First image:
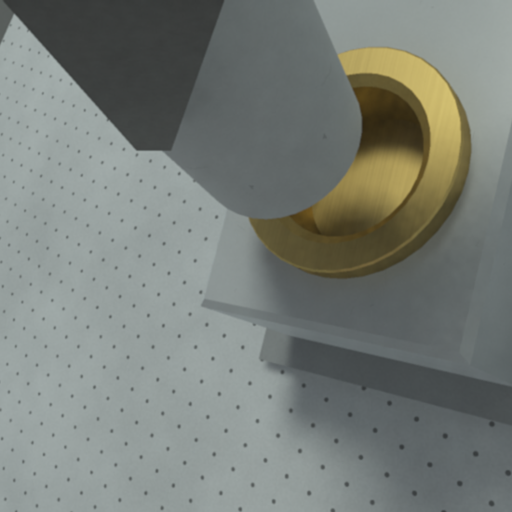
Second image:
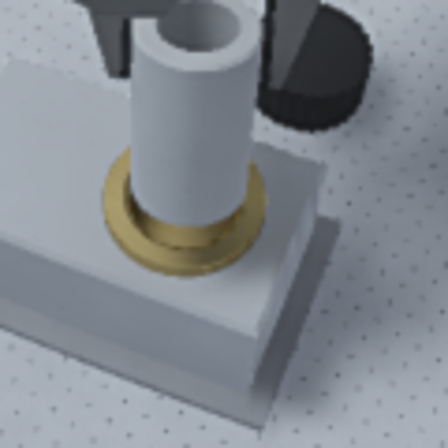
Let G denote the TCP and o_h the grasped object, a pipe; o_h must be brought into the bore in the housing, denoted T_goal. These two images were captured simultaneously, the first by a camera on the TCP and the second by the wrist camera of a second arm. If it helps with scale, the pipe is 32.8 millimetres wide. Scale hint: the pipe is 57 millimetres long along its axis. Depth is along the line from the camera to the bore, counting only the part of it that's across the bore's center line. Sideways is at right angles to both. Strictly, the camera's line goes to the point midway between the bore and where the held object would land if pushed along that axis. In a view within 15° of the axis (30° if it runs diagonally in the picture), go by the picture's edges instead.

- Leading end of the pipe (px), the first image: (276, 137)
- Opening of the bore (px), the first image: (341, 157)
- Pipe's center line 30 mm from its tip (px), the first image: (211, 49)
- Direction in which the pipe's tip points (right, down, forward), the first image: [0.40, 0.25, 0.88]
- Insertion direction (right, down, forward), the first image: [0.58, 0.21, 0.79]
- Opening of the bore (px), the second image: (184, 195)
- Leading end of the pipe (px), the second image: (188, 182)
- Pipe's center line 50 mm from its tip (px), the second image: (196, 46)
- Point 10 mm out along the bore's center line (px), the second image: (185, 177)
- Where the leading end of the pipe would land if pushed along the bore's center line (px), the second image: (187, 212)
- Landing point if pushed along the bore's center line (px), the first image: (316, 169)

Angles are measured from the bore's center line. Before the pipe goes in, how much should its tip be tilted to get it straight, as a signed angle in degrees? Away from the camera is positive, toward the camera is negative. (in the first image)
-7°

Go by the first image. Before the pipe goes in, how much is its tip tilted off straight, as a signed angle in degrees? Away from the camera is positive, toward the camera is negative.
+7°

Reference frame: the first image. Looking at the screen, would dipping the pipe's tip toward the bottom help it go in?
No

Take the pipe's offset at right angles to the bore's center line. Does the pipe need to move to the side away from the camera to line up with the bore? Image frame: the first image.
No

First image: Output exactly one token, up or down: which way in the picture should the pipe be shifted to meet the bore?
up

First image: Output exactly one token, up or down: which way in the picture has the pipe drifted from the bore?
down

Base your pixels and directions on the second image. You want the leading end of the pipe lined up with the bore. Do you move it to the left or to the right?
Left

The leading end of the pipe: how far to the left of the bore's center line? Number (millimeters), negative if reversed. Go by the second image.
-1.0
